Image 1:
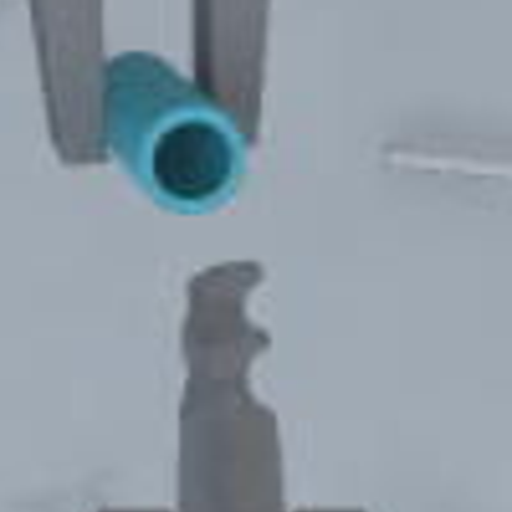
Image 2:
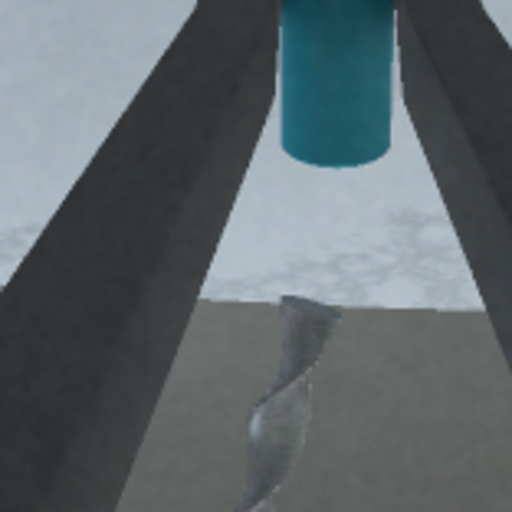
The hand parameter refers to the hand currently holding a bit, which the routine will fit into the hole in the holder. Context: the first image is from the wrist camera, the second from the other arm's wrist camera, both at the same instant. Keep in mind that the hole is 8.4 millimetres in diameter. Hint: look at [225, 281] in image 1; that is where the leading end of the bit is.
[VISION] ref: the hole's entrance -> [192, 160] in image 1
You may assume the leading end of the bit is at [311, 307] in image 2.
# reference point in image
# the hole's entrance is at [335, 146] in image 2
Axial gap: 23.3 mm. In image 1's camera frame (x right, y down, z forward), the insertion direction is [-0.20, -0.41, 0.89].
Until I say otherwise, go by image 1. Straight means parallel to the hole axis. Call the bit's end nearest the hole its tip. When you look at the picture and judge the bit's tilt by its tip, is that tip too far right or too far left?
The tip is too far right.

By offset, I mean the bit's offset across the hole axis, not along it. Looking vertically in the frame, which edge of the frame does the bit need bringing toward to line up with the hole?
The top edge

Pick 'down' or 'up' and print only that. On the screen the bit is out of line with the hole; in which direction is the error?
down
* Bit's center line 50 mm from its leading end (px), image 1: [230, 486]
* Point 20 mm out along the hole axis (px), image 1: [239, 210]
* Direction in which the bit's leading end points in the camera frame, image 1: [0.03, -0.42, 0.91]
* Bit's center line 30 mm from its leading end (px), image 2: [255, 500]
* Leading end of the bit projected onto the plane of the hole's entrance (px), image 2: [312, 125]
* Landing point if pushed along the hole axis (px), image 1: [171, 216]

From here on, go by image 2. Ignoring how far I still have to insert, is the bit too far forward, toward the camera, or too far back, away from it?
It's too far back.

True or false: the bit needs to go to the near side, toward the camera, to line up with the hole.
True
